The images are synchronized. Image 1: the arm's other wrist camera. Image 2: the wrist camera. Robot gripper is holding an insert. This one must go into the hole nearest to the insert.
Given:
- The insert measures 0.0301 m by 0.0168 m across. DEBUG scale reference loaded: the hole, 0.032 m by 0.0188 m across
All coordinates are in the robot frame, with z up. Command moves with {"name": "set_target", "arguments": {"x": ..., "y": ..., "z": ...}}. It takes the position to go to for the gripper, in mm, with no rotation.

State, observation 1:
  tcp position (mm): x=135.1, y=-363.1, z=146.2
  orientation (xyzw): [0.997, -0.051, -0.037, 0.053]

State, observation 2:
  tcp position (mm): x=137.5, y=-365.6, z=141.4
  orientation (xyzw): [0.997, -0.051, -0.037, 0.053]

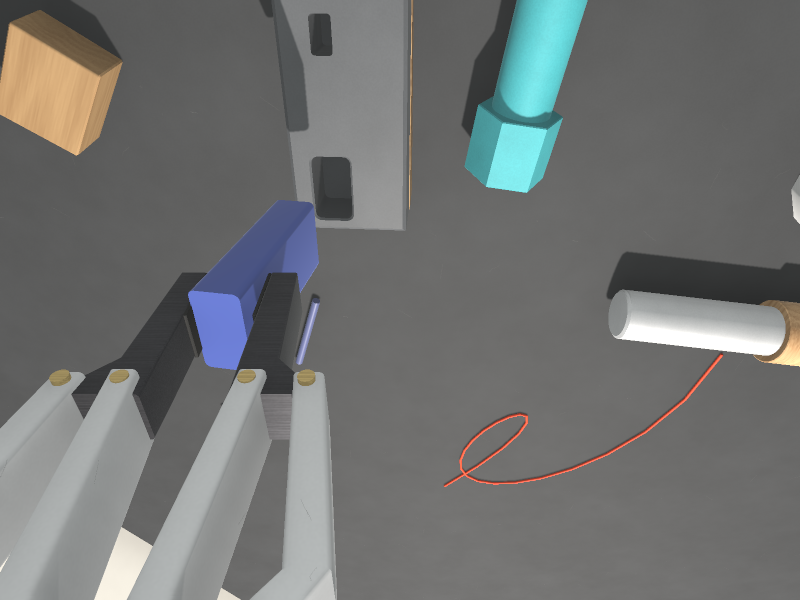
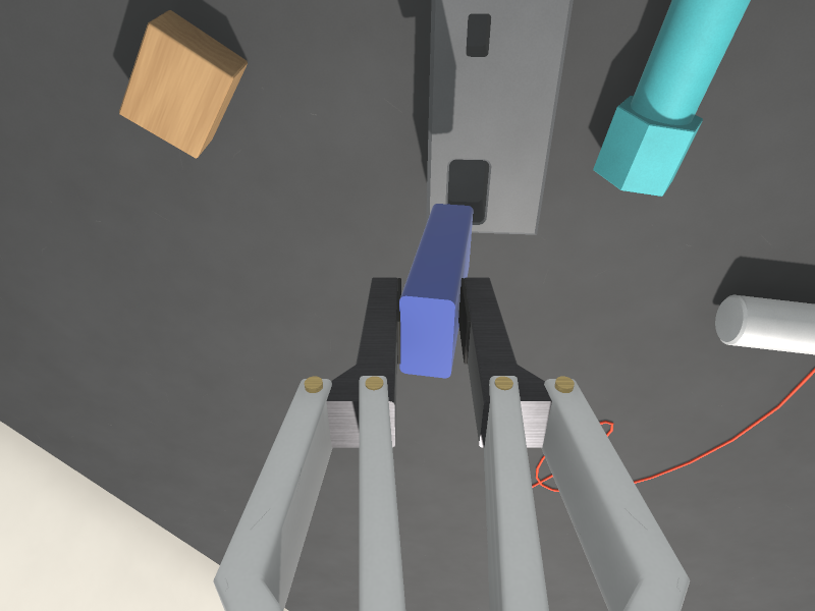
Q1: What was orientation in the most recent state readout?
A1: [0.997, -0.051, -0.037, 0.053]

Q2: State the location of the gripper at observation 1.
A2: x=135.1, y=-363.1, z=146.2

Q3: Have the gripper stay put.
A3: {"name": "set_target", "arguments": {"x": 137.5, "y": -365.6, "z": 141.4}}
